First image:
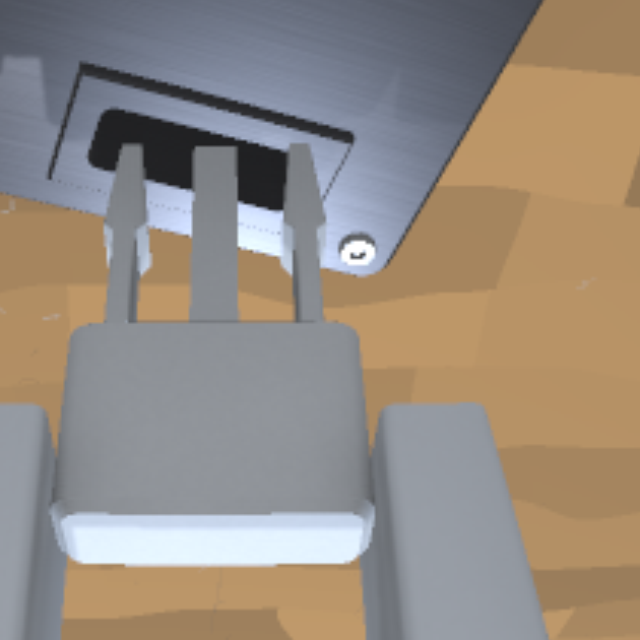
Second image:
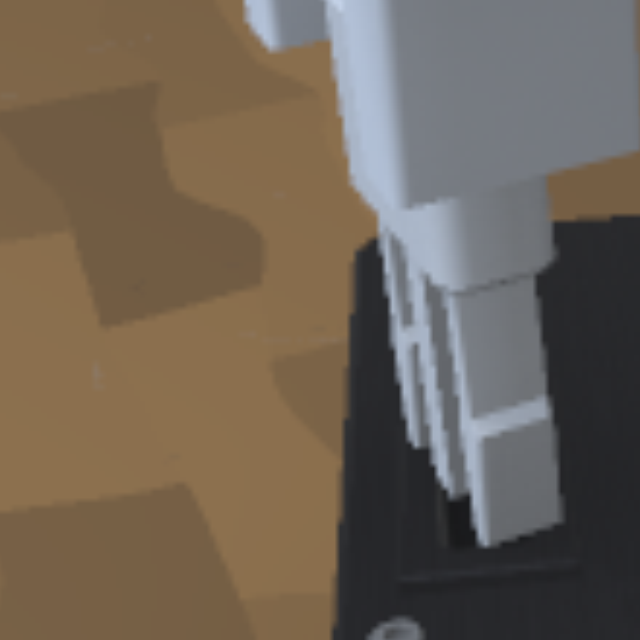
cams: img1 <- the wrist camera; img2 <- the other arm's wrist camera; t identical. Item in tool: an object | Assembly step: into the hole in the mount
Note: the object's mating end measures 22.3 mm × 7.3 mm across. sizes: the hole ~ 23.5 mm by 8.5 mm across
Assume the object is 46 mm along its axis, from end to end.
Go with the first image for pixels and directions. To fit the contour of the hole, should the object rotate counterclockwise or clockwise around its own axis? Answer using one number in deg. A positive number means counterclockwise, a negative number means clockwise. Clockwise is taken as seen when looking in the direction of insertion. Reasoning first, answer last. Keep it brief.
Across its leading end, its midline runs from (123, 170) to (308, 168)
Matched to the hole, that would run from (126, 147) to (302, 191)
So it's rolled about 19° counterclockwise
Final answer: -19
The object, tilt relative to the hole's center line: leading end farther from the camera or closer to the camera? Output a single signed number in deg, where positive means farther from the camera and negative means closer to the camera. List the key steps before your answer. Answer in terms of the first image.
If it were straight, the object would be seen about 39° from end-on
It's seen about 41° from end-on
Its tail end leans 41 - 39 = 2° farther from the camera, so its leading end points closer to the camera
Final answer: -2
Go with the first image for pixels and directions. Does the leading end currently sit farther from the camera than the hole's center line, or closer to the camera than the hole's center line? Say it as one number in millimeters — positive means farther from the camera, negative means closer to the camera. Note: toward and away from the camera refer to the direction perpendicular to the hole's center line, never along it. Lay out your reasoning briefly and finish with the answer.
The first image: leading end at (216, 169), hole at (198, 161)
The second image: leading end at (483, 478), hole at (484, 470)
Let g be the gap along the axis, d the offset away from the first image's camera, and s the offset to the right in the first image
s ≈ 1.9 mm
In the first image it looks 0.8 mm out along the axis: 0.63 g + 0.78 d - 0.01 s = 0.8
In the second image it looks -0.7 mm out along the axis: 0.84 g - 0.16 d - 0.52 s = -0.7
Solving: g = 0.5 mm, d = 0.7 mm
Final answer: 0.7
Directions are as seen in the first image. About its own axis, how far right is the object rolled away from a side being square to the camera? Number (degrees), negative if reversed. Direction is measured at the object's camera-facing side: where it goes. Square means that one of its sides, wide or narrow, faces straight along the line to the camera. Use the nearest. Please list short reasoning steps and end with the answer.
Across its leading end, its midline runs from (123, 170) to (308, 168)
Square to the camera, that would run from (123, 168) to (308, 170)
So it's rolled about 1° left
Final answer: -1
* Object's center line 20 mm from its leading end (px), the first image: (214, 306)
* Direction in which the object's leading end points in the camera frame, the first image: [0.01, -0.74, 0.67]
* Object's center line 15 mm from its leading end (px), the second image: (464, 333)
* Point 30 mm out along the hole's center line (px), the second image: (459, 173)
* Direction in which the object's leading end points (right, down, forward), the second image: [0.06, 0.91, 0.42]
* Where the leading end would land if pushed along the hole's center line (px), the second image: (483, 482)
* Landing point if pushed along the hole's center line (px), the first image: (216, 166)
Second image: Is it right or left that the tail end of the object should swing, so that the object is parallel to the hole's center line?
Right
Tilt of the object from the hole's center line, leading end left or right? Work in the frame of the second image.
Right
